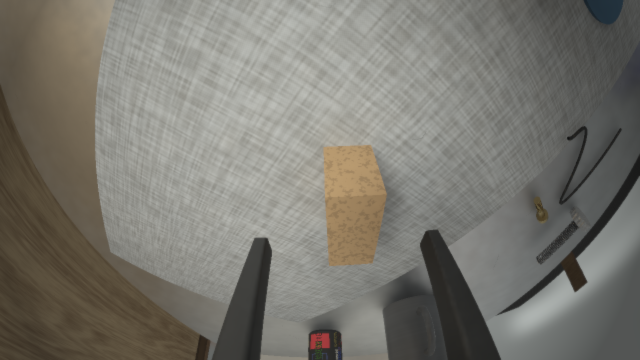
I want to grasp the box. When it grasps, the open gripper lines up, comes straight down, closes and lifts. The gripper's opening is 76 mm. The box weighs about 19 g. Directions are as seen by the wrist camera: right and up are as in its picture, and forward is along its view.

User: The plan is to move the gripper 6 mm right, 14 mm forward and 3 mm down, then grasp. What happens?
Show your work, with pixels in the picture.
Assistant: Open fingertips: (286, 243) and (421, 236)
Their height above the table: 45 mm
Way in: clear.
Between the pads: nothing. They close 2 mm short of it.
Answer: The fingers miss it, and close on air.

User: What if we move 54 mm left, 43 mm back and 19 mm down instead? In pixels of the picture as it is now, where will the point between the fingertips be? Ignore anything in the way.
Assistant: (206, 319)

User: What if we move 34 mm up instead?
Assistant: (349, 172)

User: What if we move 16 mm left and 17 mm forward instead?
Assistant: (315, 235)

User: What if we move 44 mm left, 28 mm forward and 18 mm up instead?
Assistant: (269, 200)
